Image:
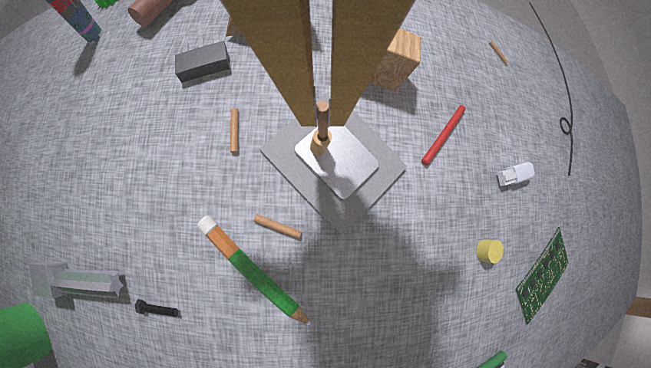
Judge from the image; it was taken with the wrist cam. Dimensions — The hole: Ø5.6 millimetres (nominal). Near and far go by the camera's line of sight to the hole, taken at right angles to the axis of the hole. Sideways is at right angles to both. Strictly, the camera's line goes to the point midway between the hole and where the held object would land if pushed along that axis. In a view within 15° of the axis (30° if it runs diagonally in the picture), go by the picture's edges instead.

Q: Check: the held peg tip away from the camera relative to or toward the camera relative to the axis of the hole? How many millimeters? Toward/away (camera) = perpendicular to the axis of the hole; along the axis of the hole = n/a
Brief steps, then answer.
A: Tip at (323, 133), hole at (322, 136)
Gap along the axis ≈ 1.8 mm
Pushed straight in, it lands at (322, 134)
Its miss has a component of 2.1 px away from the camera
Scale that way ≈ 1.78 px/mm
Offset = 2.1 / 1.78 = 1.2 mm
=> Away, 1.2 mm
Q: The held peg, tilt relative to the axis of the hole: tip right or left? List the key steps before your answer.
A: Tip at (323, 133)
20 mm back along its center line: (322, 115)
If it were straight, that would be at (329, 118)
The difference has a component of 7.2 px left
At about 2.25 px/mm, that's 7.2 / 2.25 = 3.2 mm
Its tail end leans asin(3.2 / 20) = 9° that way, so its tip points right
=> Right
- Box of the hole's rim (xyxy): [317, 131, 327, 141]
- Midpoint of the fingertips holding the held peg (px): (322, 121)
